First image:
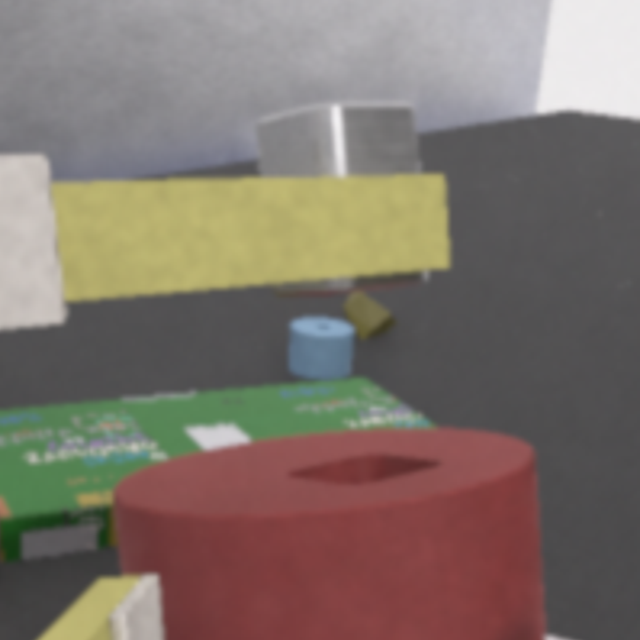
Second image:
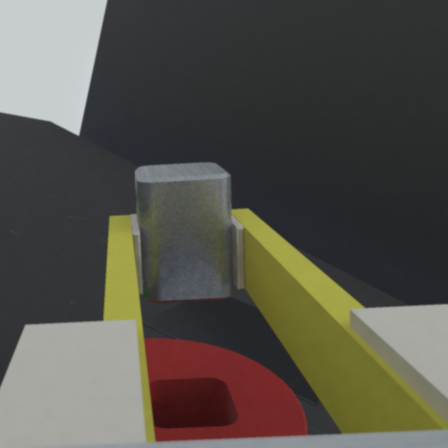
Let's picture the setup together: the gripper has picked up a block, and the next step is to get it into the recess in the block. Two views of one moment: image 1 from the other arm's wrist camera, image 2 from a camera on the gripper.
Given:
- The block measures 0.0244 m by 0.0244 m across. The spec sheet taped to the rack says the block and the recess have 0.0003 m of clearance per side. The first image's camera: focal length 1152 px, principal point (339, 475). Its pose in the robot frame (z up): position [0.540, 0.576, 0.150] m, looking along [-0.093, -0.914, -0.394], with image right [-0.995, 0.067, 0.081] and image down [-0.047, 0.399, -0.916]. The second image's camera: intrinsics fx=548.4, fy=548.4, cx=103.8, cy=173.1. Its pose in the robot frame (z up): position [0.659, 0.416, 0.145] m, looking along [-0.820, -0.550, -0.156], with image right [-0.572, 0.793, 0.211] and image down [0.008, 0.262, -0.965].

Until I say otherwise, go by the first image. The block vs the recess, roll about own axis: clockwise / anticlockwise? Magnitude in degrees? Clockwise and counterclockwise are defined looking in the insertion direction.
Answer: 0°

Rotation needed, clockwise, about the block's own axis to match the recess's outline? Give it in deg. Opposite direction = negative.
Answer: 0
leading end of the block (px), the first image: (349, 290)
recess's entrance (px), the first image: (363, 468)
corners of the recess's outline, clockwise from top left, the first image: (276, 474), (371, 452), (452, 462), (354, 487)
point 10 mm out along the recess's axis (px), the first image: (359, 419)
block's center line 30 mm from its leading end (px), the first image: (335, 130)
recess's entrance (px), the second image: (189, 401)
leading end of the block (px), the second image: (184, 286)
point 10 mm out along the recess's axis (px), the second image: (188, 369)
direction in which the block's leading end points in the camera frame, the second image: [0.06, 0.99, 0.15]
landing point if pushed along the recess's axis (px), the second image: (189, 400)
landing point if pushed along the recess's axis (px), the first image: (364, 468)
